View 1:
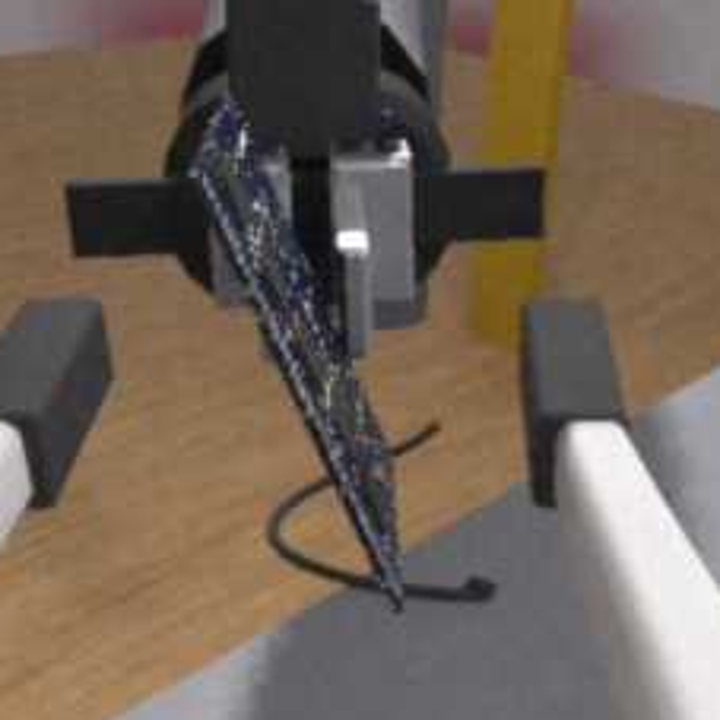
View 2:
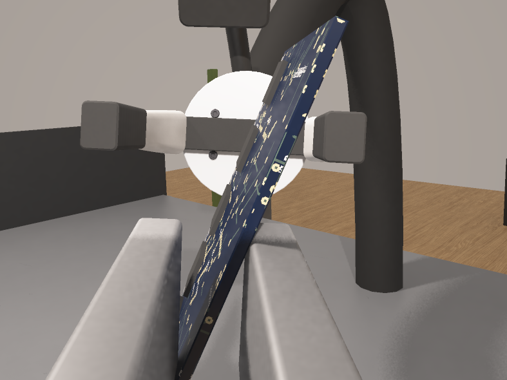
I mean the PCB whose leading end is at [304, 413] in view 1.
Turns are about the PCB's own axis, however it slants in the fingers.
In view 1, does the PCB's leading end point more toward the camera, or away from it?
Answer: toward
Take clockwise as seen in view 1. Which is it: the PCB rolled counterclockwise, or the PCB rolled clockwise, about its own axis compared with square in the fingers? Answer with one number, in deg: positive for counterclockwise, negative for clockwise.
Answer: 20
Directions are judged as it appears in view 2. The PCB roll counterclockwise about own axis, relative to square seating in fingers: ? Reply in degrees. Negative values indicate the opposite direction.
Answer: -20
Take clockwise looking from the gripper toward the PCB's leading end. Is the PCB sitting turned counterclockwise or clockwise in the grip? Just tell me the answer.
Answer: clockwise
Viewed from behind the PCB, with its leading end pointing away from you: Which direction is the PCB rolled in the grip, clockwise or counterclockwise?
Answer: clockwise
